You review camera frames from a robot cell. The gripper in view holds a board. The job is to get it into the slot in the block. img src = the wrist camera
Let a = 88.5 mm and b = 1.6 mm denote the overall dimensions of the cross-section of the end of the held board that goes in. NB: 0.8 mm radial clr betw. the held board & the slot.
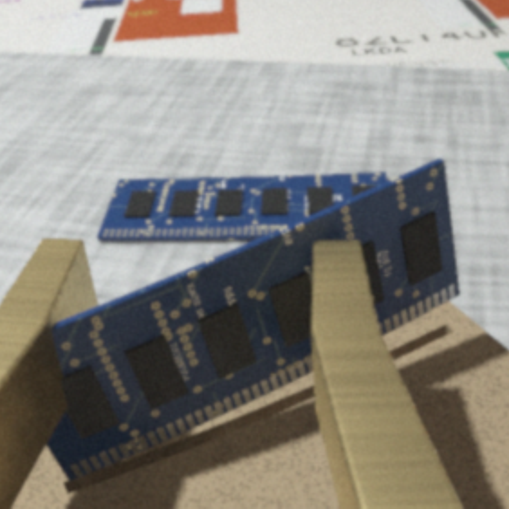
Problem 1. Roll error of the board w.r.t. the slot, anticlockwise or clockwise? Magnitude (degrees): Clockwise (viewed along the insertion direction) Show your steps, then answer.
Across its leading end, its midline runs from [78, 475] to [450, 298]
Matched to the slot, that would run from [81, 483] to [443, 293]
So it's rolled about 3° clockwise
=> clockwise, 3°
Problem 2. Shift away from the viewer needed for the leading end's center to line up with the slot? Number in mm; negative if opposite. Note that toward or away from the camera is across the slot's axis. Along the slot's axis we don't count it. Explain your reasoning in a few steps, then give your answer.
Leading end at [274, 388], slot at [274, 407]
Gap along the axis ≈ 6.5 mm
Pushed straight in, it lands at [276, 410]
Its miss has a component of 2.3 px toward the viewer
Scale that way ≈ 3.58 px/mm
Offset = 2.3 / 3.58 = 0.6 mm
=> 0.6
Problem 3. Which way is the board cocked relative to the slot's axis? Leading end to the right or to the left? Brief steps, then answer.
Leading end at [274, 388]
30 mm back along its center line: [236, 270]
If it were straight, that would be at [262, 269]
The difference has a component of 26.6 px to the left
At about 5.76 px/mm, that's 26.6 / 5.76 = 4.6 mm
Its top leans asin(4.6 / 30) = 9° that way, so its leading end points to the right
=> right
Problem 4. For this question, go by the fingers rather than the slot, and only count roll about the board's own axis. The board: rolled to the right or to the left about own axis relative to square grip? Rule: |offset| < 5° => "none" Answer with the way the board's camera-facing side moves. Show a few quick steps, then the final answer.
Across its leading end, its midline runs from [78, 475] to [450, 298]
Square in the fingers, that would run from [78, 402] to [489, 358]
So it's rolled about 28° to the right
=> right
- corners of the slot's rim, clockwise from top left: [66, 480], [443, 325], [451, 332], [71, 492]
